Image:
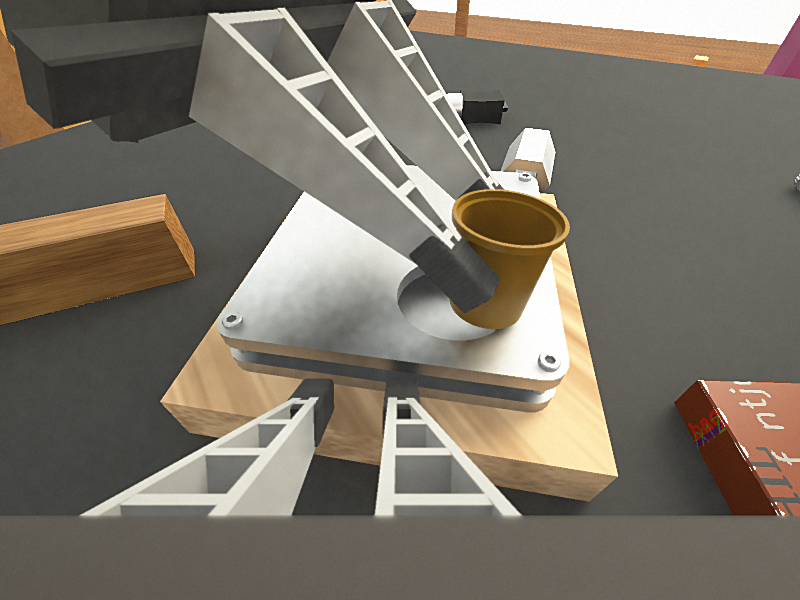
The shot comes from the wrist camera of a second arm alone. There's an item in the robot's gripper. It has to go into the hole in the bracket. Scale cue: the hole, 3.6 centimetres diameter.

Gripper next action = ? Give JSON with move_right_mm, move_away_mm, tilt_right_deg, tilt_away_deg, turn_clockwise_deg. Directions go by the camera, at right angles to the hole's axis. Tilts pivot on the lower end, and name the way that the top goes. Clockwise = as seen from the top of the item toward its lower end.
{"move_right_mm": -10.0, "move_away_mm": 2.0, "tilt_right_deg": -2, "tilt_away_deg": -4, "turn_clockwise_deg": 0}

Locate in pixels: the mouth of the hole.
[453, 295]

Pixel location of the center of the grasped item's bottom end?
[485, 302]

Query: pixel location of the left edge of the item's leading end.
[449, 295]

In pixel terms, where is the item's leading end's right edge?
[522, 310]

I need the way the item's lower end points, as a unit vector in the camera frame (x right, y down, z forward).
[-0.05, 0.74, 0.67]

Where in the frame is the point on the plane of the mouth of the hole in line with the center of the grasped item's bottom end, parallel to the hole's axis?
[485, 305]

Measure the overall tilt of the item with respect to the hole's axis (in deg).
5
